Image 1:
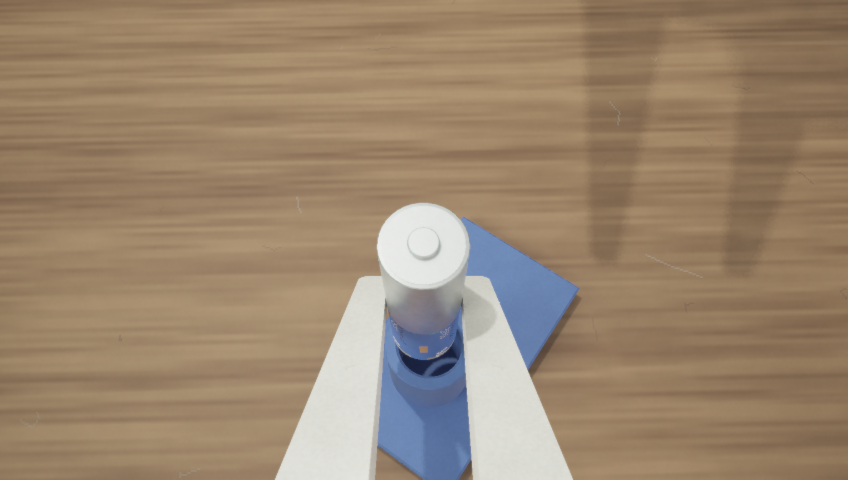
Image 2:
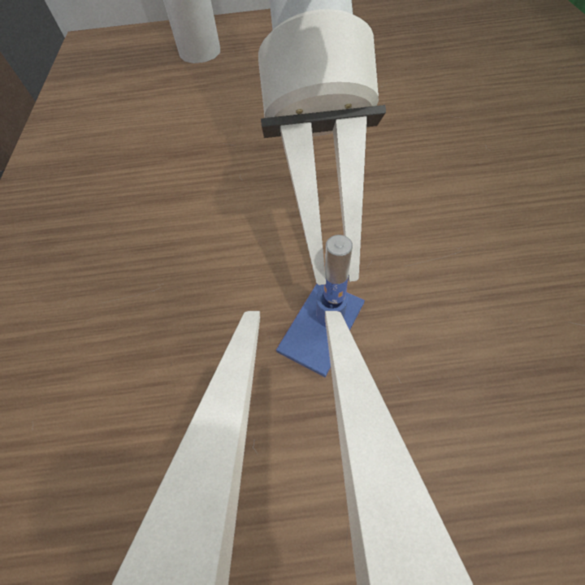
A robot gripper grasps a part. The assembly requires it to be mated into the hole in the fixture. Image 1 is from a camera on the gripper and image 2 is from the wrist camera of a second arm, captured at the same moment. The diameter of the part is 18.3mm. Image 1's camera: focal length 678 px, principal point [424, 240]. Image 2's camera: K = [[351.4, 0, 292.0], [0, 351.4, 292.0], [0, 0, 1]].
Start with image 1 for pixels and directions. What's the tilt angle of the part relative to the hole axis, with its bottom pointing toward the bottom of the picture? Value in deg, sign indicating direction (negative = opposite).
-1
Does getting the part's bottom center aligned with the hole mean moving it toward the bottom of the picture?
Yes
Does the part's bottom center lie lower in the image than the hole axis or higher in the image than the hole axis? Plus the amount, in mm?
Higher, 2.0 mm
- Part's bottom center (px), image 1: [424, 328]
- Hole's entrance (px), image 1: [430, 344]
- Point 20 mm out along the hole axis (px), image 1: [430, 325]
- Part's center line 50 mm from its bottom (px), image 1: [423, 269]
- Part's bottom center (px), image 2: [334, 294]
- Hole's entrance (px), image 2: [331, 298]
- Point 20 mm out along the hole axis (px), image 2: [332, 286]
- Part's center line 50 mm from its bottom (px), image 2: [338, 258]
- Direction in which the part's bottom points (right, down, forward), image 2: [0.05, 0.53, 0.85]
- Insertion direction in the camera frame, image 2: [0.05, 0.51, 0.86]
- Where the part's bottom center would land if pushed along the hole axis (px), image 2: [334, 300]
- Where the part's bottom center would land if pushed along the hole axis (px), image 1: [424, 337]
